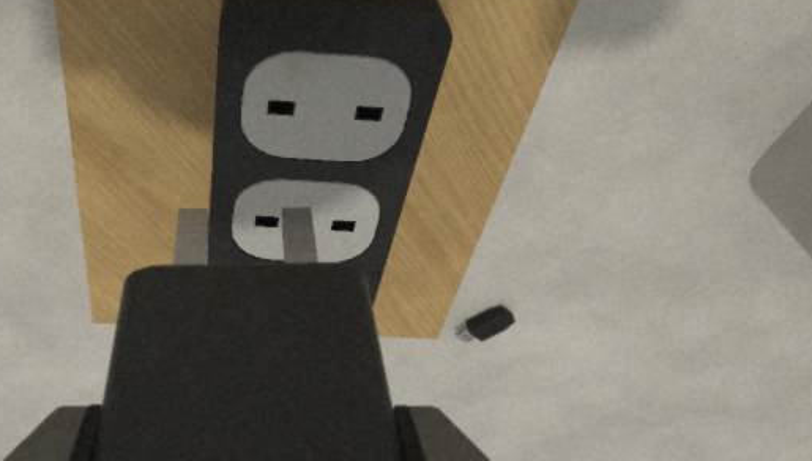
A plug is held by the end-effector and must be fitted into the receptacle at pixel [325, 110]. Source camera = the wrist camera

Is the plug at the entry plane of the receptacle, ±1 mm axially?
no
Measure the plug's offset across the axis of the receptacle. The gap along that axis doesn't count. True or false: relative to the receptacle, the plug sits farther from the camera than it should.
True
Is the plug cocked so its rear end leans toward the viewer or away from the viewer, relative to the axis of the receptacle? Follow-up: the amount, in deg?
1° toward
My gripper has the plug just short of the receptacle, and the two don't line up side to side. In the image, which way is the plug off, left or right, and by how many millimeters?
Left, 20 mm
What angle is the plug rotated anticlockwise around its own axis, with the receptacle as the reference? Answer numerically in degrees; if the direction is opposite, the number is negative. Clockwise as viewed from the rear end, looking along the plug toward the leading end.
4
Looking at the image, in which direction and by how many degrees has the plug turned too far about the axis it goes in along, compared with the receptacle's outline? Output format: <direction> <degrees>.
counterclockwise 4
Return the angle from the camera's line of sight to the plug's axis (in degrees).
46
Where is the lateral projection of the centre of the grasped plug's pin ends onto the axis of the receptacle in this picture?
(335, 194)
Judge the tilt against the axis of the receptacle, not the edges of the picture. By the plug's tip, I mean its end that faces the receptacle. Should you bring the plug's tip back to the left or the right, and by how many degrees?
The right, 2°
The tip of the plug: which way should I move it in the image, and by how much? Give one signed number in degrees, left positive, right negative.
-2°
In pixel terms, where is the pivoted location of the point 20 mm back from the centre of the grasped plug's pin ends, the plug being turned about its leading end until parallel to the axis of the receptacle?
(242, 291)
